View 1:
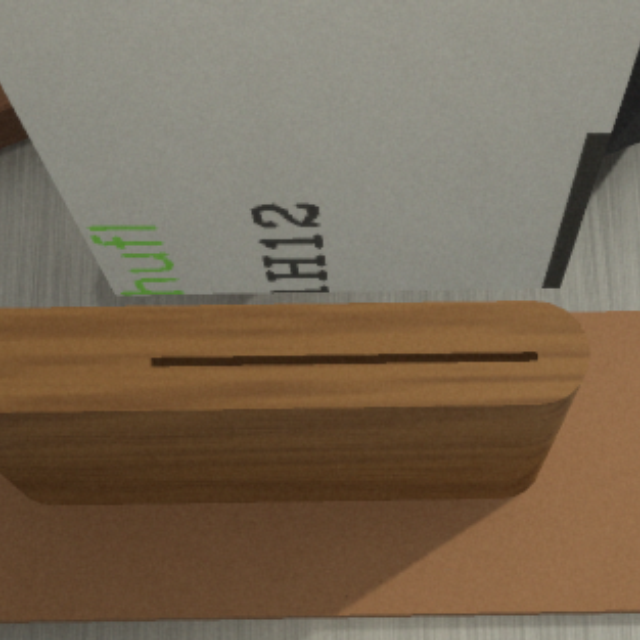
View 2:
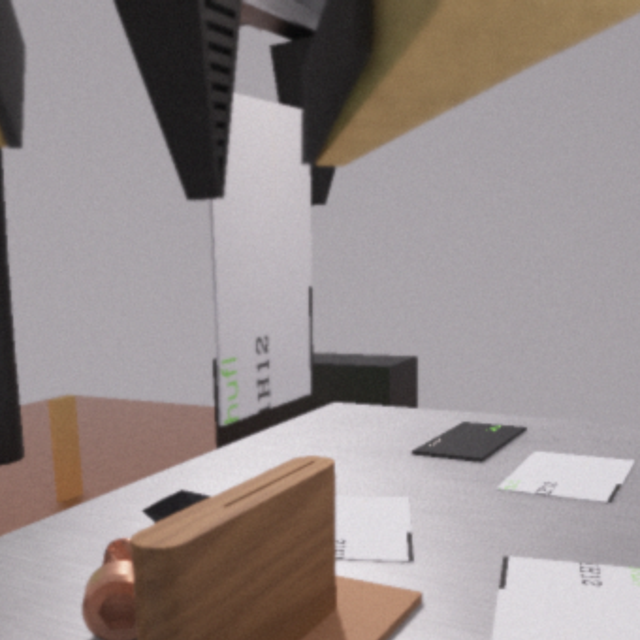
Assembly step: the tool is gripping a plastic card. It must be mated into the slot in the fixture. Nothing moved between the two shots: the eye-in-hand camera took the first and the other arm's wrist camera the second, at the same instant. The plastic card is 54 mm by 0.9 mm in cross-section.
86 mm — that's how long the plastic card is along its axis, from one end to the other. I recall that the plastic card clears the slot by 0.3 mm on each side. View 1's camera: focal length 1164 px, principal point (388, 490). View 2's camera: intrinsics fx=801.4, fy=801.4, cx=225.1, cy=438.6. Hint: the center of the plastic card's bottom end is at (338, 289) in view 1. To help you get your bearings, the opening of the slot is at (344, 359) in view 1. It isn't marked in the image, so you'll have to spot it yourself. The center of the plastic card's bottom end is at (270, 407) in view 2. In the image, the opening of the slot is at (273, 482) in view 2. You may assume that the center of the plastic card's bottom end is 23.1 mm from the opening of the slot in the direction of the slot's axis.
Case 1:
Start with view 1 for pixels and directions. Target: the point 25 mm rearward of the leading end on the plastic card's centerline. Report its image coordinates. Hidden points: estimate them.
(327, 183)
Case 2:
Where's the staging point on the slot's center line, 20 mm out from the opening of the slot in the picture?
(339, 300)
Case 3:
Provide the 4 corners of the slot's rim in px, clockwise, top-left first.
(157, 357), (530, 352), (531, 361), (156, 366)
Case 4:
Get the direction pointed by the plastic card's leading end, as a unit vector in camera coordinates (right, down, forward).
[0.00, 0.26, 0.97]
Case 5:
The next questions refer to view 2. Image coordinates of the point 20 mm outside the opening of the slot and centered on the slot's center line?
(271, 418)
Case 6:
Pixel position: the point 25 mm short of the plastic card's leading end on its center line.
(268, 323)
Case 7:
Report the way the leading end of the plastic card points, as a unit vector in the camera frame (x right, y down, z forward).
[0.04, 0.97, 0.23]
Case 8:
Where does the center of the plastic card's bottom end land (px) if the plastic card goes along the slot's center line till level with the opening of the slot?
(272, 482)
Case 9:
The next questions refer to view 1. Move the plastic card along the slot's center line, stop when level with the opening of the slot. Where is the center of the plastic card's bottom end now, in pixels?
(344, 359)
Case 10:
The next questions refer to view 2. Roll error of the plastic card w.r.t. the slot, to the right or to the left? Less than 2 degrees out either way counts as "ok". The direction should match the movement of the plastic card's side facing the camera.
ok
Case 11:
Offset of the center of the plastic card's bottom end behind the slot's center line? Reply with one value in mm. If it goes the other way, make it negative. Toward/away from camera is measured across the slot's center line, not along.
0
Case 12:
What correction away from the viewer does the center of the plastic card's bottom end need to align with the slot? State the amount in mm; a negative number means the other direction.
0
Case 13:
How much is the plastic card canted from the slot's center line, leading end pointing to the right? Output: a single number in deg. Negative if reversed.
0
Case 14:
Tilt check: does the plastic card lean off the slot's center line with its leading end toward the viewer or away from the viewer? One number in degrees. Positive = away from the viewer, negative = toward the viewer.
0
